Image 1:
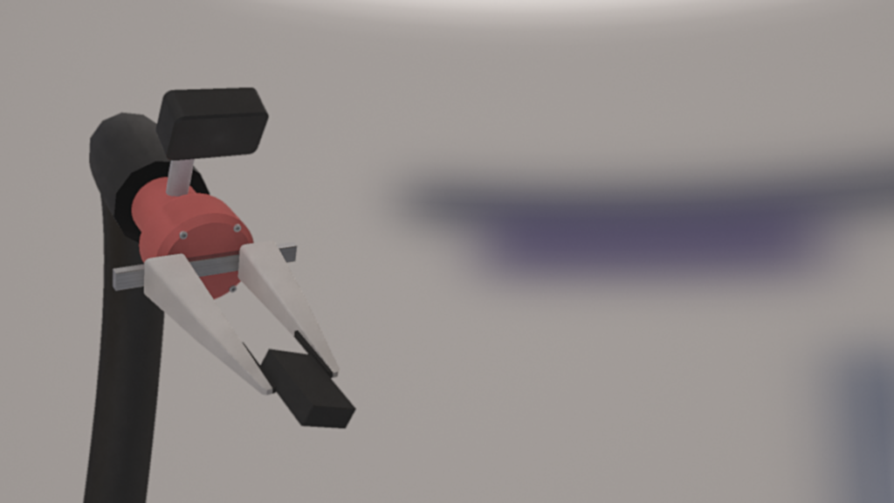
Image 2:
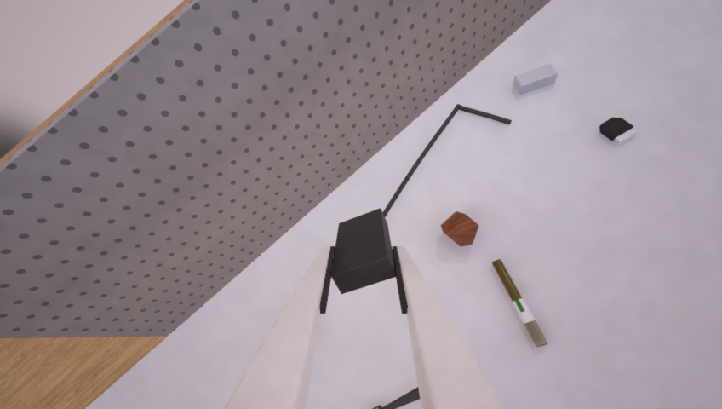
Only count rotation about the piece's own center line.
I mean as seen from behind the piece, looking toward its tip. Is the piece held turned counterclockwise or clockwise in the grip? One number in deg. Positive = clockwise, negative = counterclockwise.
-22.5
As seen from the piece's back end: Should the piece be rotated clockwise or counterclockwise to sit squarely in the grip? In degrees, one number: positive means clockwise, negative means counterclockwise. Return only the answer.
22.5
